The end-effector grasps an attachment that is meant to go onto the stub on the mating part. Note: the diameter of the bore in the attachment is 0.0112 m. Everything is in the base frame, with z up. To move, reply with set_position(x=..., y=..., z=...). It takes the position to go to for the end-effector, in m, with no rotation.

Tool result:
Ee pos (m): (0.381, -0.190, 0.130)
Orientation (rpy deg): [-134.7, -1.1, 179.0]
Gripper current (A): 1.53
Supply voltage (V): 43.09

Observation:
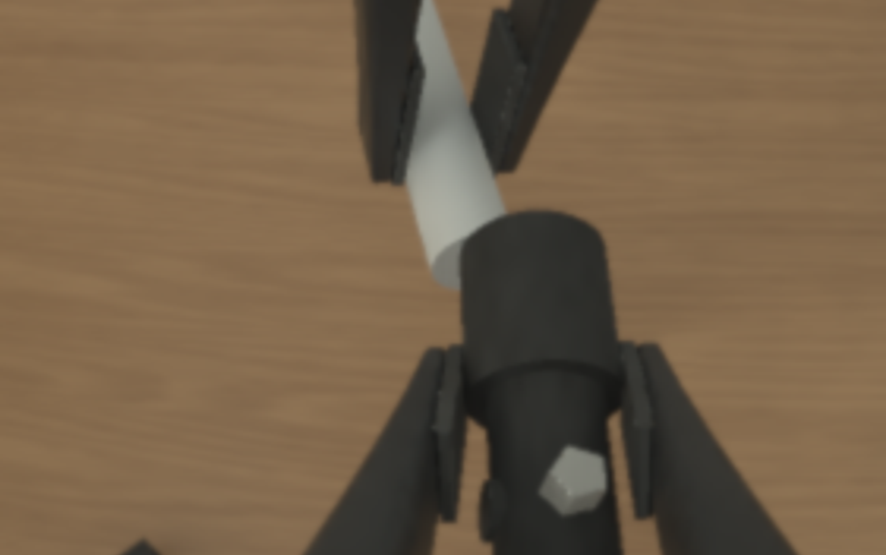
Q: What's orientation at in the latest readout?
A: [-134.7, -1.1, 179.0]
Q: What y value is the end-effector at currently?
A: -0.190 m
